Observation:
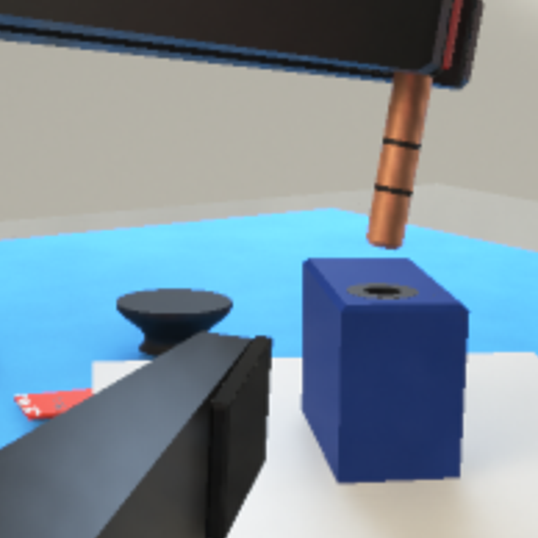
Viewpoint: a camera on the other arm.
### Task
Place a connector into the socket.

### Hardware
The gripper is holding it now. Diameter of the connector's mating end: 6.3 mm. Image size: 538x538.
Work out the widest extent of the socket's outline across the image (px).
38 px

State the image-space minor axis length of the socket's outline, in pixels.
8 px

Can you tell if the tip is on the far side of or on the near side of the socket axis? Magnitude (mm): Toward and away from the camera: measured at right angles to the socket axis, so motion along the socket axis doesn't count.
Can't tell exactly from this view: somewhere between 9 mm to the near side and 1 mm to the far side. A closer look or another angle would help.

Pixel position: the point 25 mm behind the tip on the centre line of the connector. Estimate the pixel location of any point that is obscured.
[410, 93]

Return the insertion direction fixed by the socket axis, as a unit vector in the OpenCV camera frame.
[-0.04, 0.93, 0.37]

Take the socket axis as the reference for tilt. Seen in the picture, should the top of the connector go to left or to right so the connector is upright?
left

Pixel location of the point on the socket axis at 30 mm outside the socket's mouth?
[387, 109]

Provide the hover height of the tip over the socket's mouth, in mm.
8 mm

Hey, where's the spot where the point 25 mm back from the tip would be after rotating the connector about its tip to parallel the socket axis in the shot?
[388, 91]

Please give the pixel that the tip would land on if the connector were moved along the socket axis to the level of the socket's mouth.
[382, 295]

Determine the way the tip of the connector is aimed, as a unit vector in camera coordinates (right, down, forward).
[-0.19, 0.95, 0.25]

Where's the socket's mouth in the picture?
[382, 291]
